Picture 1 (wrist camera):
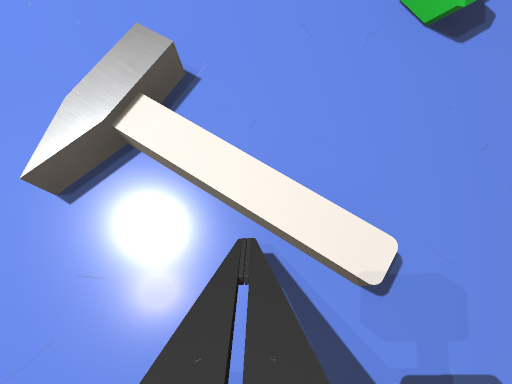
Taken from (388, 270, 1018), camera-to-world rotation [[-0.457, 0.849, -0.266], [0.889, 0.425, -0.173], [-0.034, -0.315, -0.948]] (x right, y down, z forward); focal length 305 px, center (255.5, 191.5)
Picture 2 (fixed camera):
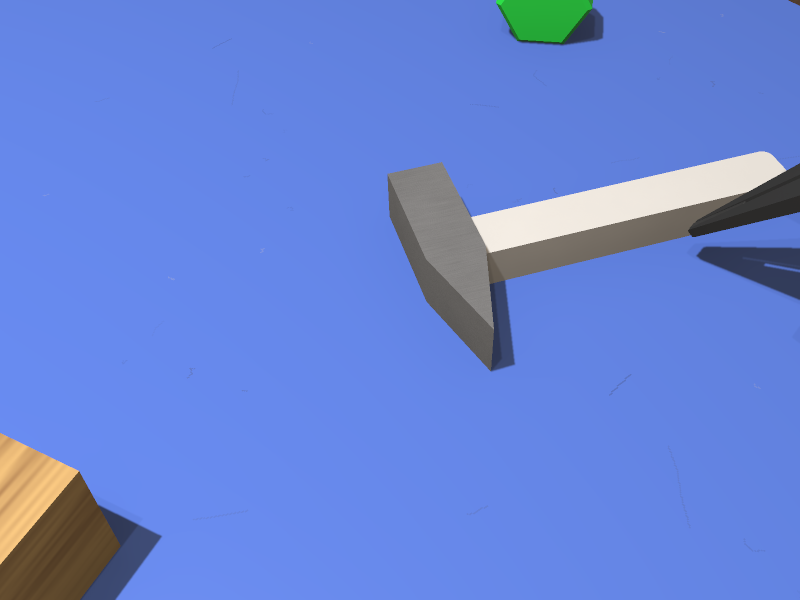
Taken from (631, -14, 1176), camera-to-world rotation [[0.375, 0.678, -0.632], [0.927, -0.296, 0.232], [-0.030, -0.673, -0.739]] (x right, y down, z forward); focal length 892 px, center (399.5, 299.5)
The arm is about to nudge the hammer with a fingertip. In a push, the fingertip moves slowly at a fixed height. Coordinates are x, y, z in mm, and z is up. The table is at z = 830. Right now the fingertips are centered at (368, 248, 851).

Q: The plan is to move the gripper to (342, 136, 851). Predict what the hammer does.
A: It slides along with almost no turn.
